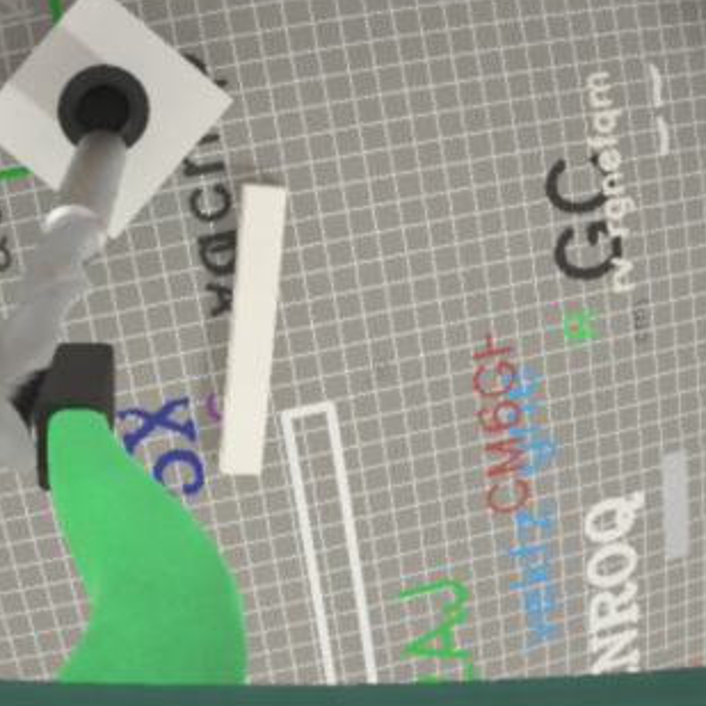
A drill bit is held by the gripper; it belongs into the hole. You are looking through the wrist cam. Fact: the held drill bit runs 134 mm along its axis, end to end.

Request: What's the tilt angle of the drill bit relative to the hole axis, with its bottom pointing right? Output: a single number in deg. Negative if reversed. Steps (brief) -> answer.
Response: Bottom at [101, 153]
50 mm back along its center line: [78, 220]
If it were straight, that would be at [101, 163]
The difference has a component of 23.8 px left
At about 5.09 px/mm, that's 23.8 / 5.09 = 4.7 mm
Its back end leans asin(4.7 / 50) = 5° that way, so its bottom points right
Answer: +5
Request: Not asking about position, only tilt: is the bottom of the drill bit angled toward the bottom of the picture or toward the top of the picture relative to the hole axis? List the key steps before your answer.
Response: Bottom at [101, 153]
50 mm back along its center line: [78, 220]
If it were straight, that would be at [101, 163]
The difference has a component of 57.4 px toward the bottom of the picture
At about 5.06 px/mm, that's 57.4 / 5.06 = 11.3 mm
Its back end leans asin(11.3 / 50) = 13° that way, so its bottom points toward the top of the picture
Answer: Up
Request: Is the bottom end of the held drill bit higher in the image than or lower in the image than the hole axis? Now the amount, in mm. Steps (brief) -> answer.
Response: Bottom at [101, 153], hole at [103, 110]
Gap along the axis ≈ 10.0 mm
Pushed straight in, it lands at [101, 151]
Its miss has a component of 41.4 px toward the bottom of the picture
Scale that way ≈ 3.98 px/mm
Offset = 41.4 / 3.98 = 10.4 mm
Answer: 10.4 mm lower
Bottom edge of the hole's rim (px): [103, 136]
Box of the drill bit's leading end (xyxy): [81, 133, 122, 173]
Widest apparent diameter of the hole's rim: 52 px
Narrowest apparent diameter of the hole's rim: 51 px
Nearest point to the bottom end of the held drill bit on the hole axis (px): [103, 110]
